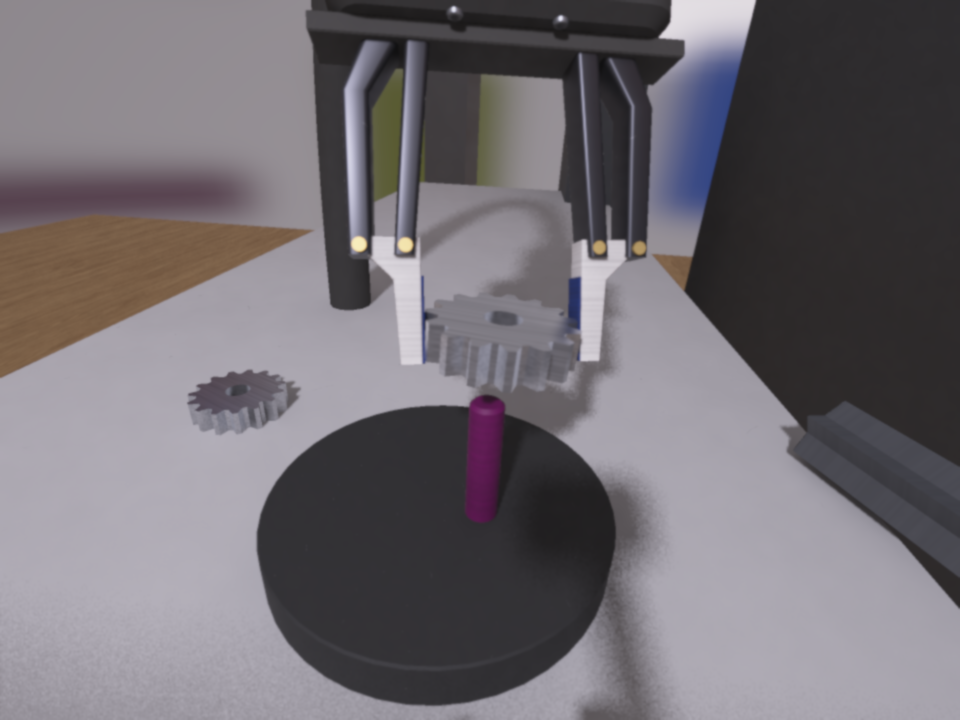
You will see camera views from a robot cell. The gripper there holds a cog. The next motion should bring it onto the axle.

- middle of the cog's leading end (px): (498, 354)
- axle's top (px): (487, 401)
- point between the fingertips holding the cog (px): (500, 360)
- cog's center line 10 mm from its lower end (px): (502, 329)
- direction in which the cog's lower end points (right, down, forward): [-0.10, 0.89, 0.44]
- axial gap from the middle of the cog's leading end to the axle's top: 18.3 mm
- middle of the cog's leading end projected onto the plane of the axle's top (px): (495, 397)
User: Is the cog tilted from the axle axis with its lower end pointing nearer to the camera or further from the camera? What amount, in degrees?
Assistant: 0.5° nearer
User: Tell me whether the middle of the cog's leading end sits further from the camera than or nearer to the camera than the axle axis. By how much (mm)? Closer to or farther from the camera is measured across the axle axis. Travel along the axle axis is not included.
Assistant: 3.9 mm further
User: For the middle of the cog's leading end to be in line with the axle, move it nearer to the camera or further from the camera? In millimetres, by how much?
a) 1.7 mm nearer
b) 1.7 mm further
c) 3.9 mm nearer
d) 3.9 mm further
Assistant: c
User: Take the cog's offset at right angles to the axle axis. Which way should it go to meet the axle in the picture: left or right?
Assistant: Left
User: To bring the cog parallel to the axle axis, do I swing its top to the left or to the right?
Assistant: left
